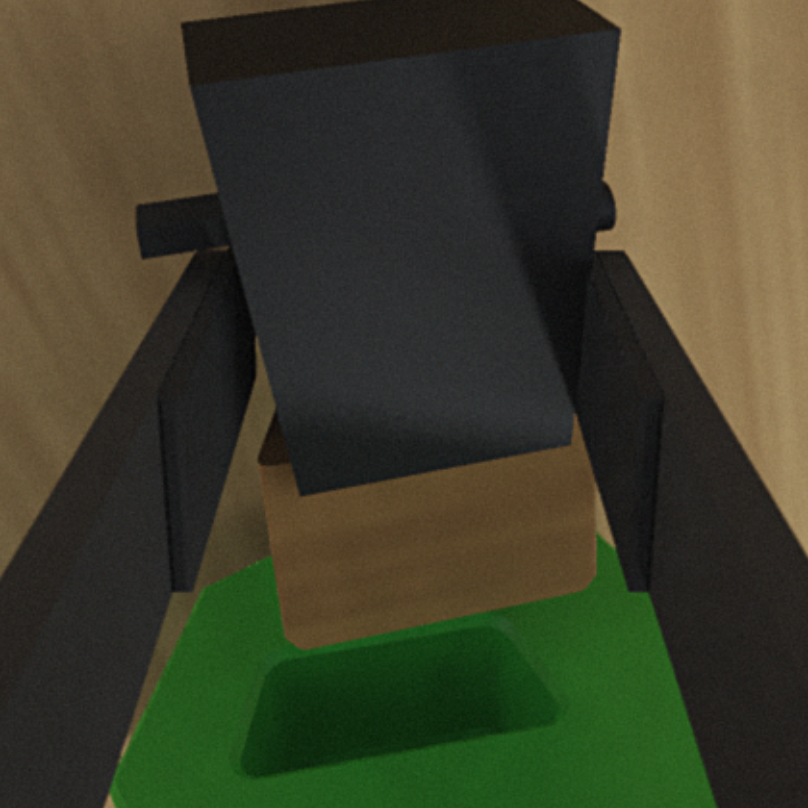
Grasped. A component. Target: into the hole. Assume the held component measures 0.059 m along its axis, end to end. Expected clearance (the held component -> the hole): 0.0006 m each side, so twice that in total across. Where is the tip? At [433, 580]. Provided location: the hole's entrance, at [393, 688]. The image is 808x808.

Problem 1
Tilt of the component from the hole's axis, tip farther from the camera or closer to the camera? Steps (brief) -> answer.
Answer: Tip at [433, 580]
50 mm back along its center line: [396, 128]
If it were straight, that would be at [406, 157]
The difference has a component of 34.0 px farther from the camera
At about 5.63 px/mm, that's 34.0 / 5.63 = 6.0 mm
Its back end leans asin(6.0 / 50) = 7° that way, so its tip points closer to the camera
Answer: Closer

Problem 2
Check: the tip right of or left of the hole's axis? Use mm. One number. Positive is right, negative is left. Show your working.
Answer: Tip at [433, 580], hole at [393, 688]
Gap along the axis ≈ 11.1 mm
Pushed straight in, it lands at [437, 650]
Its miss has a component of 46.6 px right
Scale that way ≈ 9.31 px/mm
Offset = 46.6 / 9.31 = 5.0 mm
Answer: 5.0

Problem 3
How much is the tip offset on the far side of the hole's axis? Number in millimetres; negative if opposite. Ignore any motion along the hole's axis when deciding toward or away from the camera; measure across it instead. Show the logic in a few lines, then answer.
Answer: Tip at [433, 580], hole at [393, 688]
Gap along the axis ≈ 11.1 mm
Pushed straight in, it lands at [437, 650]
Its miss has a component of 33.9 px farther from the camera
Scale that way ≈ 7.9 px/mm
Offset = 33.9 / 7.9 = 4.3 mm
Answer: 4.3

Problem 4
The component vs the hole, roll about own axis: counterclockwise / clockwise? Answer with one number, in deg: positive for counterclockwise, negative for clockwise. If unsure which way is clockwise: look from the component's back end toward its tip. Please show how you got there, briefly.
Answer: Across its tip, its midline runs from [292, 609] to [569, 552]
Matched to the hole, that would run from [291, 604] to [571, 557]
So it's rolled about 3° counterclockwise
Answer: 3
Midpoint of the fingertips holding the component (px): [410, 303]
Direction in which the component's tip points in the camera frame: [0.07, 0.90, 0.43]
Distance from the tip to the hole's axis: 6.6 mm
